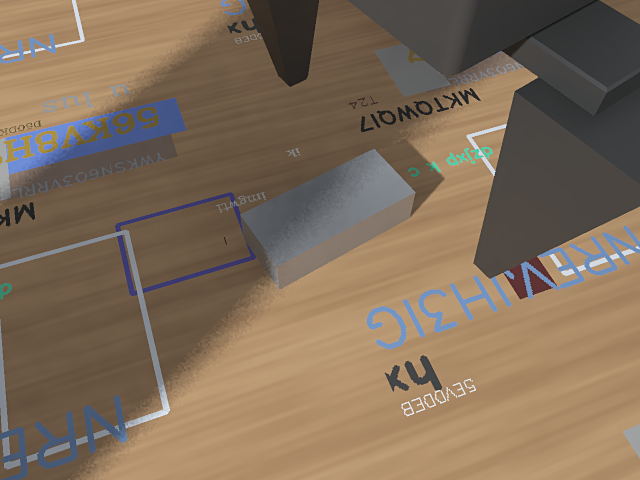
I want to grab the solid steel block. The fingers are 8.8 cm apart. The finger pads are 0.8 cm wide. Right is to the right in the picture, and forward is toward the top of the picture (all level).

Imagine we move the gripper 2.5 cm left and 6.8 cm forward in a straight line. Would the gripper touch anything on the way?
No
